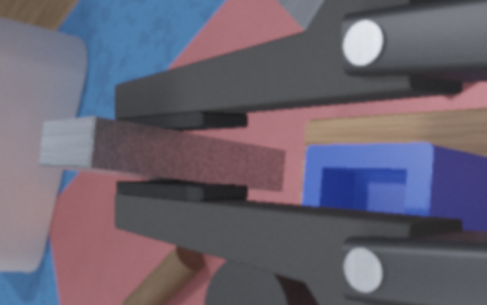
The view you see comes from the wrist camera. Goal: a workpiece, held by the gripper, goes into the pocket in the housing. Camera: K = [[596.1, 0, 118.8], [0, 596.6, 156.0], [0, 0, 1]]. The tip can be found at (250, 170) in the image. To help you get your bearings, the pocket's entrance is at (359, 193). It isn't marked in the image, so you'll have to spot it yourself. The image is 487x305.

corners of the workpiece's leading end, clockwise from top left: (221, 151), (287, 150), (284, 192), (217, 188)
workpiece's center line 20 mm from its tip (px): (172, 159)
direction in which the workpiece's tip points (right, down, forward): [0.85, 0.12, 0.52]
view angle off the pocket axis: 37°
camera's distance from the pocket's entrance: 15.3 cm
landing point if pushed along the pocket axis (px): (363, 187)

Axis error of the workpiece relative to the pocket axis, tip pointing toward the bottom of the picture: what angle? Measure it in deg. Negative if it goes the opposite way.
0

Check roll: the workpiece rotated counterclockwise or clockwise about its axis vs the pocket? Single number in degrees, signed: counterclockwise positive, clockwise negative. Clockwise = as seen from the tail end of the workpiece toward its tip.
0

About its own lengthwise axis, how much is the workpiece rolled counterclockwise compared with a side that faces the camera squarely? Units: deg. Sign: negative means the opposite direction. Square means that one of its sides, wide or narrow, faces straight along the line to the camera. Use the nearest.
5

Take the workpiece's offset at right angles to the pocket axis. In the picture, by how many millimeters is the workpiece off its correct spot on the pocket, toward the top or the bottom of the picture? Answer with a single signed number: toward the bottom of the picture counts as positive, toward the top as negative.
-2 mm

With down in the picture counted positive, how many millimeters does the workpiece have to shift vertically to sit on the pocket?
2 mm

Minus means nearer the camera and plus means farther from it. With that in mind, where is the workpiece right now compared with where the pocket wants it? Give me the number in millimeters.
-1 mm

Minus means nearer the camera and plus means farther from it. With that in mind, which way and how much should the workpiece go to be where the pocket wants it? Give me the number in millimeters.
+1 mm
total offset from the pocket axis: 2 mm
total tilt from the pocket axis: 0°
